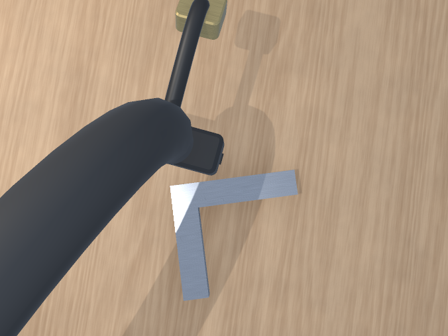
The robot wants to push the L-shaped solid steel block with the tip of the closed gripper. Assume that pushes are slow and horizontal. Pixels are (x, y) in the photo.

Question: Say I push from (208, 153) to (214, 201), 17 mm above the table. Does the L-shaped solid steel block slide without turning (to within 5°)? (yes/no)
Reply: yes

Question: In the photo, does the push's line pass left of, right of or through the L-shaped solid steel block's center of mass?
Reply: Through it

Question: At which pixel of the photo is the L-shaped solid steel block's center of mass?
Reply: (216, 215)

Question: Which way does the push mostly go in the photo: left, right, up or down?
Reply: down
